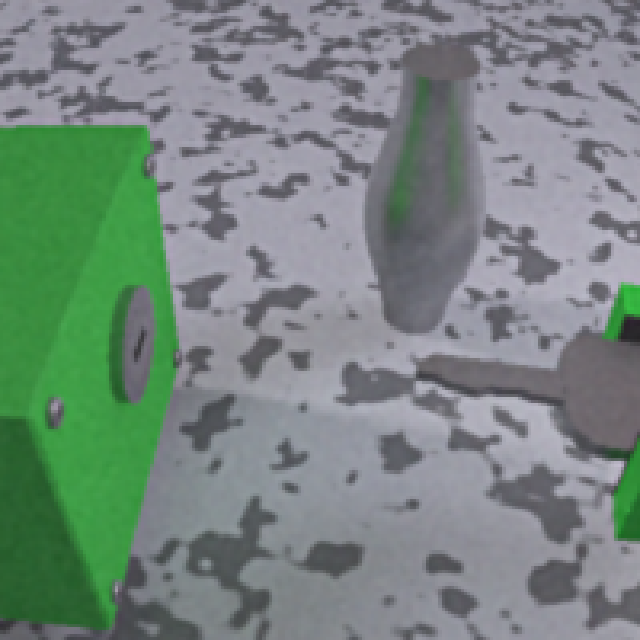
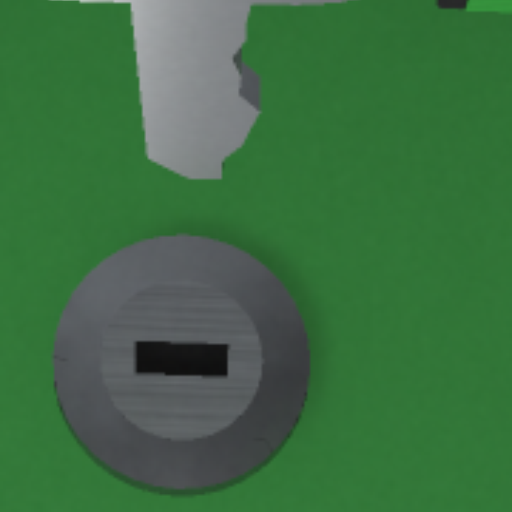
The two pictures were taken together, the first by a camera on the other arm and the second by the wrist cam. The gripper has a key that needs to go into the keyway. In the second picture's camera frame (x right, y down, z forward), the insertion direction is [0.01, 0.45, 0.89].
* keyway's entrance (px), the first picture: [139, 344]
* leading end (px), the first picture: [416, 371]
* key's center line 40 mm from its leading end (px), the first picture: [638, 401]
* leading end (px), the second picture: [206, 161]
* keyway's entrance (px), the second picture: [181, 359]
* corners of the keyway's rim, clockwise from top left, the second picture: [135, 340], [228, 344], [227, 377], [134, 373]
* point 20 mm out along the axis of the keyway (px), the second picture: [185, 287]
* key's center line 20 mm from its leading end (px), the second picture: [197, 21]
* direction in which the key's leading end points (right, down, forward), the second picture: [0.05, 0.51, 0.86]
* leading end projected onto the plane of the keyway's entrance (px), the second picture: [192, 359]
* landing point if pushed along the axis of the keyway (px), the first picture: [138, 348]
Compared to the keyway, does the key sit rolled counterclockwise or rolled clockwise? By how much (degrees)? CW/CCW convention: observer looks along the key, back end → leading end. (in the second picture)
0°
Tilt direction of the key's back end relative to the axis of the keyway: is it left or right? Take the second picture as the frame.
left
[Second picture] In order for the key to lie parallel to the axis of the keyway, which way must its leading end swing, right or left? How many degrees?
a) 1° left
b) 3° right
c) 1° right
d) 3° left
d
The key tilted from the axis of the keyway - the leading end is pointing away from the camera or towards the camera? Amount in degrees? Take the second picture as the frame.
towards, 4°
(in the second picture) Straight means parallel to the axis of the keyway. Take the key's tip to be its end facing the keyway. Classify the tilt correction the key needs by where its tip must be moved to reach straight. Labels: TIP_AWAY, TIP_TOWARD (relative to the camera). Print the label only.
TIP_AWAY
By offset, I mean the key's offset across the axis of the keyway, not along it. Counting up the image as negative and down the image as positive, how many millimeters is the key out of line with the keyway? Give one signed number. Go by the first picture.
+0.6 mm
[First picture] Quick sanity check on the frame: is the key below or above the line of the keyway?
Below
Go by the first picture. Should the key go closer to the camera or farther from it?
Farther
